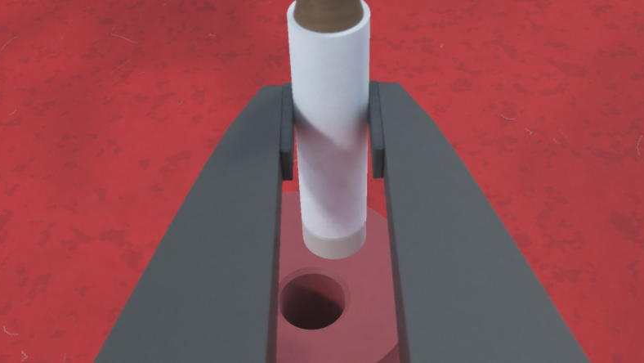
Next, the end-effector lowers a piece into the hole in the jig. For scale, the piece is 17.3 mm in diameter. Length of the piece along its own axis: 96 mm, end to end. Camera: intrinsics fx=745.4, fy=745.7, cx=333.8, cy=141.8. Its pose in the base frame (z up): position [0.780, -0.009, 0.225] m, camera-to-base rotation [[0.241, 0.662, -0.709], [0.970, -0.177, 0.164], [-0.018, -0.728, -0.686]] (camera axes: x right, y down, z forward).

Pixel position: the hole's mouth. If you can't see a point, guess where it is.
x=312, y=297
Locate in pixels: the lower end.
x=334, y=236
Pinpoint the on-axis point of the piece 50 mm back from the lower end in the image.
x=330, y=95
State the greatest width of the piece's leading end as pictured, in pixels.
55 px
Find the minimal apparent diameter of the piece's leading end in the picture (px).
43 px
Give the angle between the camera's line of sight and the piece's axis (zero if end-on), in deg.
40°
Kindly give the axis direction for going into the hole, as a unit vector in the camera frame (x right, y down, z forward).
[0.02, 0.73, 0.69]
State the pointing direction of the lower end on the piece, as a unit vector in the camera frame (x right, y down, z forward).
[0.02, 0.73, 0.69]
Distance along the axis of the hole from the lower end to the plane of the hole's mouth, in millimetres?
34 mm
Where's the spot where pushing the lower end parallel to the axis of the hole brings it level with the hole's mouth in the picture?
x=336, y=307
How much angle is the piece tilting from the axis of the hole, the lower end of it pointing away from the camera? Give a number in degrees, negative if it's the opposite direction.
0
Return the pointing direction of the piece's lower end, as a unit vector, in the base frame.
[0.00, 0.00, -1.00]
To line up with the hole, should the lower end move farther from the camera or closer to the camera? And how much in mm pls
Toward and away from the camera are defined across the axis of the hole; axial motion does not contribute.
farther, 4 mm
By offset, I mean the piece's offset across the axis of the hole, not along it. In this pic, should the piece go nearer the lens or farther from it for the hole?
Farther
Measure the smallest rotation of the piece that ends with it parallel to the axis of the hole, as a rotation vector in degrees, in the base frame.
[0, 0, 0]
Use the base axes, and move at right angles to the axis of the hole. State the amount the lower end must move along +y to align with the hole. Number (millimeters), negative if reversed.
-6
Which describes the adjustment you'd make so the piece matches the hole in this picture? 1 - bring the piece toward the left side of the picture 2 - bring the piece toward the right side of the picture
1
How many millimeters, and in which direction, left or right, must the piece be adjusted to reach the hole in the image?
7 mm, left
